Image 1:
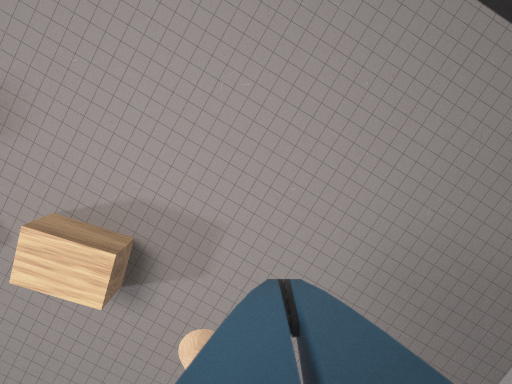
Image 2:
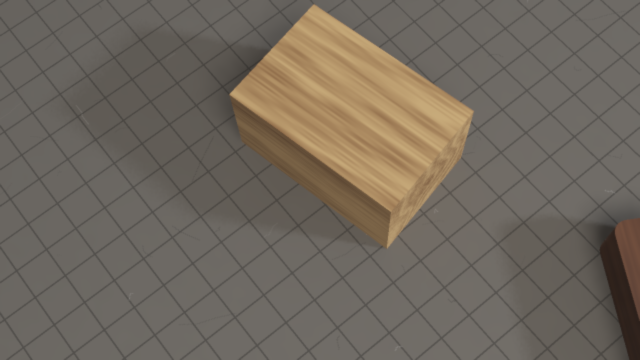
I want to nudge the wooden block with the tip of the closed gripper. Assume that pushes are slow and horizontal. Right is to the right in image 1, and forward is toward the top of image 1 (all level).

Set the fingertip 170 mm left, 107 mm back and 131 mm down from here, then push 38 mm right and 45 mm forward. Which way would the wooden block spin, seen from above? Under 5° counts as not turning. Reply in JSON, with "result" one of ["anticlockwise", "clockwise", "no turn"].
{"result": "anticlockwise"}
